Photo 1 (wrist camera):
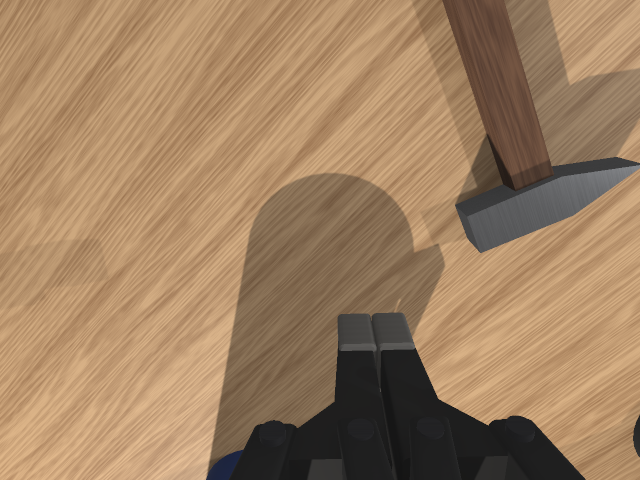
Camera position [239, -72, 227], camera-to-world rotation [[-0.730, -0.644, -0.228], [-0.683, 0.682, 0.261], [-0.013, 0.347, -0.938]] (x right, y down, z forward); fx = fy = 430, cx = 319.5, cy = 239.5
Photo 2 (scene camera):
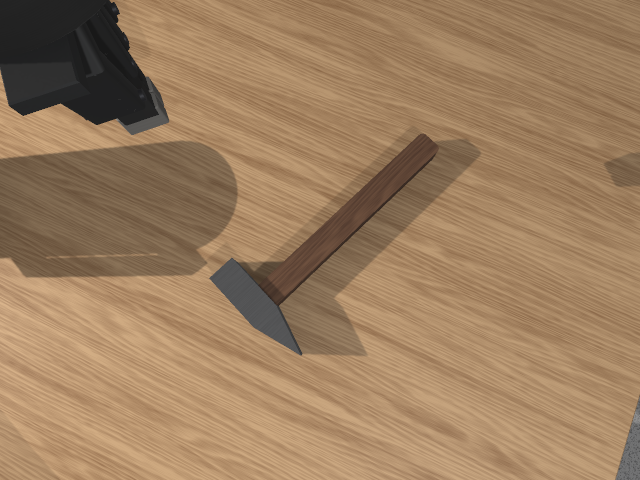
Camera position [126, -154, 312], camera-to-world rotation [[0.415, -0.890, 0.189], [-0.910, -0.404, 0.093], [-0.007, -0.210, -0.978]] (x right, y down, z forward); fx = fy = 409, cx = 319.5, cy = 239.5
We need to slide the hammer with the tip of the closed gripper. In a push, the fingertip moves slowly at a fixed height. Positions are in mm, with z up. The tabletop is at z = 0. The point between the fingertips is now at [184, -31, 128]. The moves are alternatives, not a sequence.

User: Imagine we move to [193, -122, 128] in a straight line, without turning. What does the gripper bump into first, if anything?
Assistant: Nothing

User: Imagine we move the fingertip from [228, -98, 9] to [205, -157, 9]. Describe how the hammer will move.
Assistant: It slides, and turns clockwise by about 20° (seen from above).

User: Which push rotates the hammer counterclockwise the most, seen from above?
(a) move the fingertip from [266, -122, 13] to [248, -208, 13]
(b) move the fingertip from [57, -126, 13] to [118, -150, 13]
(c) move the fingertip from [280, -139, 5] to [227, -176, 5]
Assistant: (b)

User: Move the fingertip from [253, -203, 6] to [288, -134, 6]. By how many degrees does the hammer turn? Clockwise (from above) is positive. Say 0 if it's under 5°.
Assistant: -19

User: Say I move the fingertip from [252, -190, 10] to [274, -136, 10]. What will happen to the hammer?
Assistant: It slides, and turns counterclockwise by about 20° (seen from above).

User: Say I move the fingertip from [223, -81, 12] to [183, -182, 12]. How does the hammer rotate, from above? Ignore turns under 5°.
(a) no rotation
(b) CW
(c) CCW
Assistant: b

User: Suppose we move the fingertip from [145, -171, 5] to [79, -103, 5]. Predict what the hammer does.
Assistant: It slides, and turns clockwise by about 60° (seen from above).

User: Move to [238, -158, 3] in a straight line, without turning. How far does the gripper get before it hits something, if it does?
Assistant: About 168 mm
